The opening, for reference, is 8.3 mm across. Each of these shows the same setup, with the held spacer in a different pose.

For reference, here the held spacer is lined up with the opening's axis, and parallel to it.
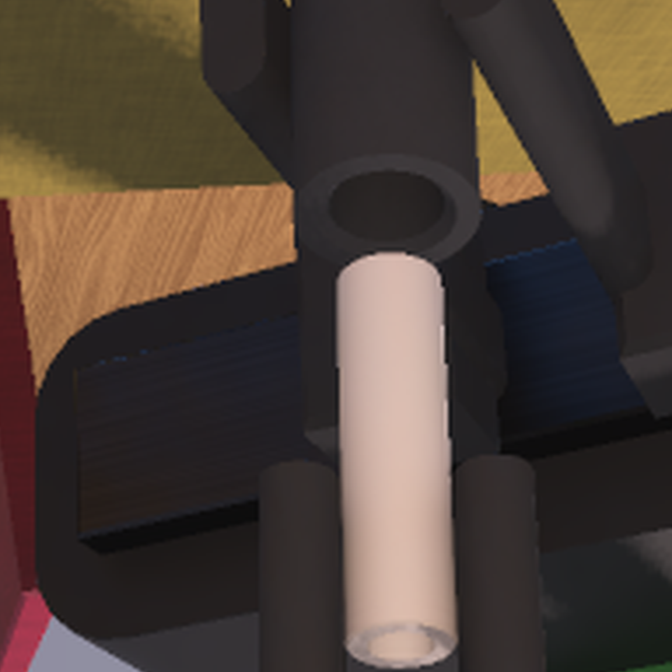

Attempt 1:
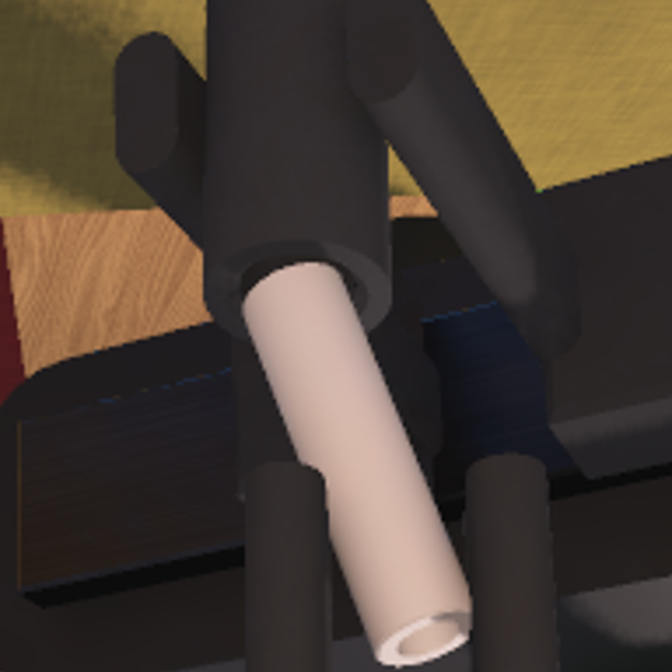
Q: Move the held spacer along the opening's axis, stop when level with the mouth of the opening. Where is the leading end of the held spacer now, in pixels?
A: [292, 279]

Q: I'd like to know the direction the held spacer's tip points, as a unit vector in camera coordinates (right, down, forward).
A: [-0.34, -0.88, 0.34]

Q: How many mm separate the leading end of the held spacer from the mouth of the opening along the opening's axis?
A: 1.5 mm

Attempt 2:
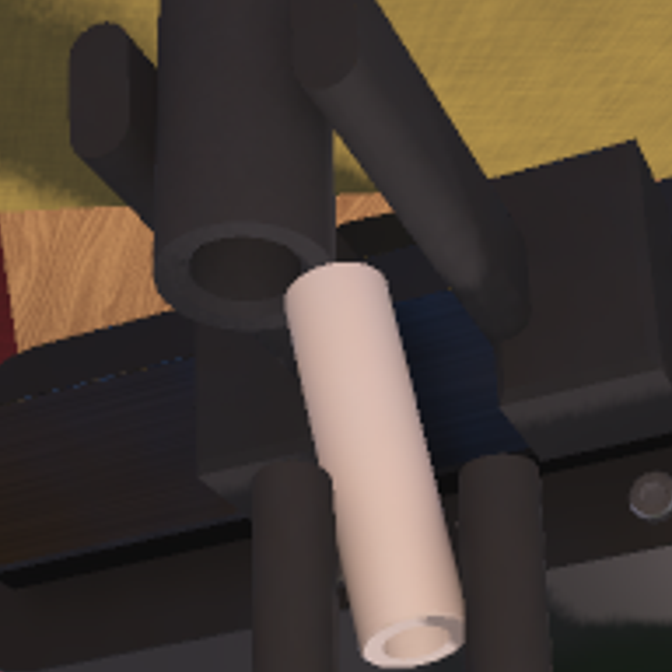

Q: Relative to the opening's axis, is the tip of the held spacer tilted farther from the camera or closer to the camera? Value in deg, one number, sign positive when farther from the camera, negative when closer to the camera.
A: 3

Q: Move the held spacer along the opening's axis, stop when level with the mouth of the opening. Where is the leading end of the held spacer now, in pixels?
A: [334, 238]

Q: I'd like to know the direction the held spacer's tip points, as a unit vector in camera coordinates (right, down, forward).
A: [-0.20, -0.90, 0.40]

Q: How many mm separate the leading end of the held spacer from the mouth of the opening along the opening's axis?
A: 4.9 mm

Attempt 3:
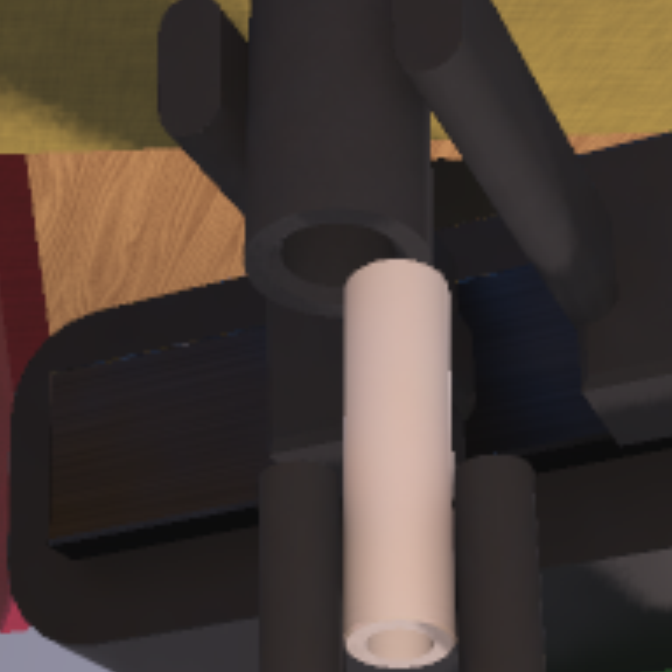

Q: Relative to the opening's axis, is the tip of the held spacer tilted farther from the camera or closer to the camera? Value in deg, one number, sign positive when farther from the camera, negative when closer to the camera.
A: 4

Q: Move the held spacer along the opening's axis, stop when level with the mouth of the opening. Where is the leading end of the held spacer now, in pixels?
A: [396, 257]

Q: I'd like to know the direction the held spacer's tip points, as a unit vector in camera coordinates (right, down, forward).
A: [-0.01, -0.91, 0.41]

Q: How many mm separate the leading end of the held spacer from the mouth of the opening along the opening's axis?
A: 2.9 mm

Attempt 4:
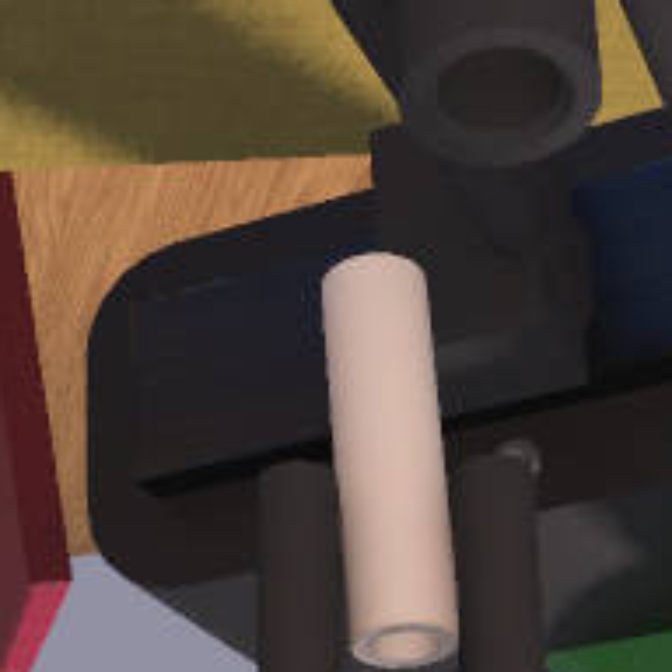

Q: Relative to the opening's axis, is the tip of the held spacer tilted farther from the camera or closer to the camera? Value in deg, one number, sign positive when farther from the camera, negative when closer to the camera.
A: 0

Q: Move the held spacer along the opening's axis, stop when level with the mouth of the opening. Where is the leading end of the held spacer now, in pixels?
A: [371, 209]

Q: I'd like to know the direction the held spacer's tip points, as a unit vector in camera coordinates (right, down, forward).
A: [-0.08, -0.93, 0.37]

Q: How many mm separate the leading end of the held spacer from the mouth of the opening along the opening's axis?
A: 6.4 mm

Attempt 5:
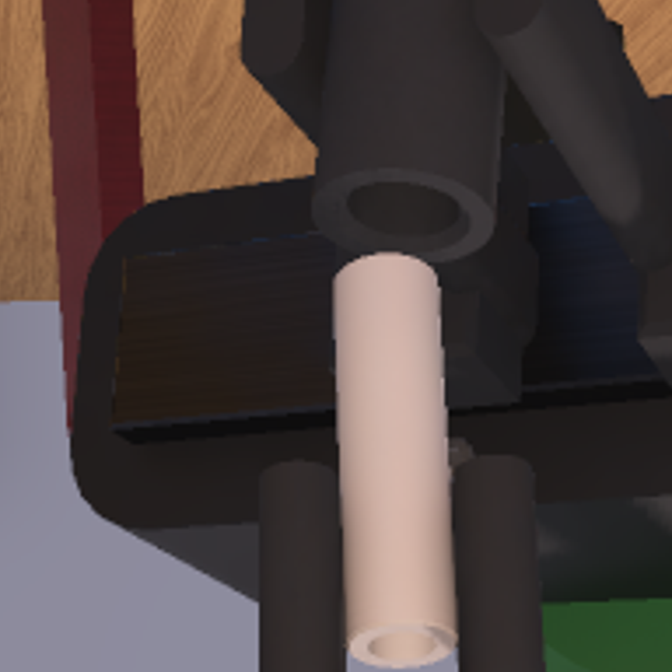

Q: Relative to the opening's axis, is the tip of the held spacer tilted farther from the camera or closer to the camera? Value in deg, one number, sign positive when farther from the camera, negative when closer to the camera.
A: 8

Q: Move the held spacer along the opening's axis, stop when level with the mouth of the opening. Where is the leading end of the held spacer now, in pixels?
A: [394, 189]

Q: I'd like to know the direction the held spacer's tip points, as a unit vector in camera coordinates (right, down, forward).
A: [-0.04, -0.93, 0.37]

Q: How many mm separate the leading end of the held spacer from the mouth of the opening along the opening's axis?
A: 7.5 mm

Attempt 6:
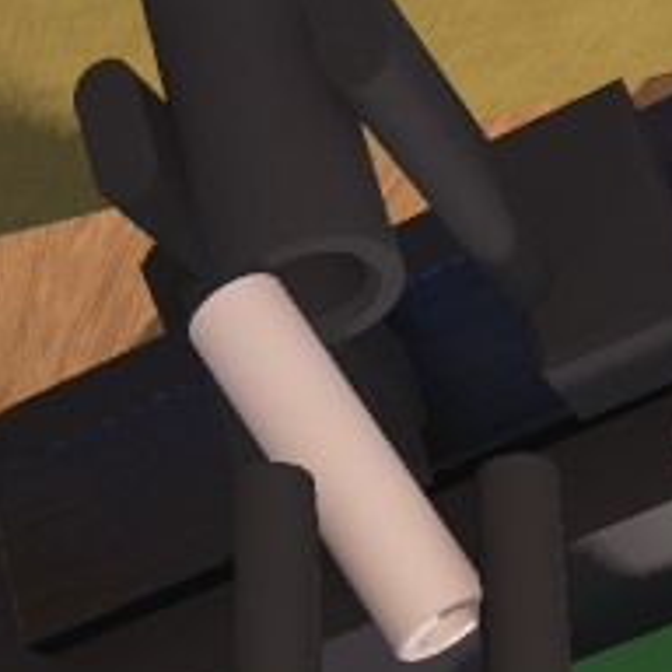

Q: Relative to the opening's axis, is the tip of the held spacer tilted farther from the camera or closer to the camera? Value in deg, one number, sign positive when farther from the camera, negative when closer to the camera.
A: -3

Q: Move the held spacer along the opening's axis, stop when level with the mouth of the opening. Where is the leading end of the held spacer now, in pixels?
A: [231, 296]

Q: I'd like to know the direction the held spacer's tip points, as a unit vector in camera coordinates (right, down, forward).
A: [-0.52, -0.81, 0.28]

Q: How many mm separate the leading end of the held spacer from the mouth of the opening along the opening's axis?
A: 1.2 mm

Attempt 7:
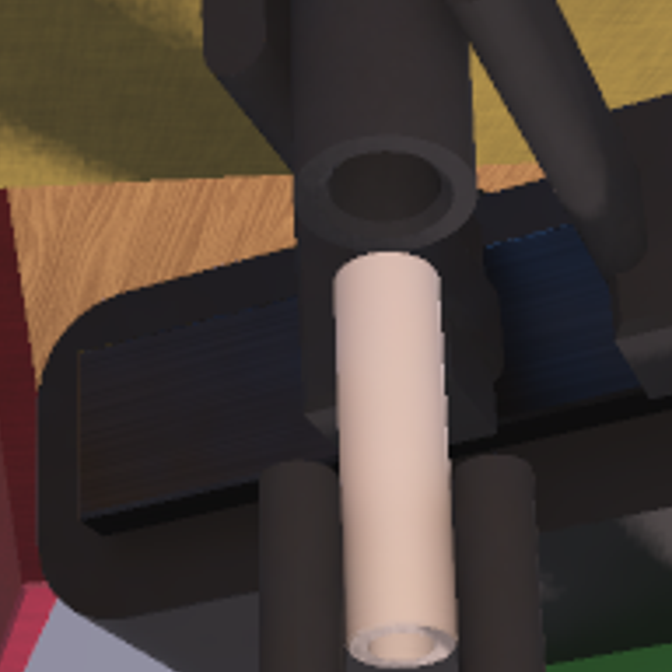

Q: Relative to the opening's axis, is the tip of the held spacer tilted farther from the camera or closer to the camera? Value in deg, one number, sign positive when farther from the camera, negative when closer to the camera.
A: 0

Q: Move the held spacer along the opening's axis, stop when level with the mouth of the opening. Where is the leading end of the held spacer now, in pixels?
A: [383, 181]

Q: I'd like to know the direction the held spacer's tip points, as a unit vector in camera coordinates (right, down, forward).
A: [-0.04, -0.93, 0.36]

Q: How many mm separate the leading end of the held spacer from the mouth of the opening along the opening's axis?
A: 8.7 mm
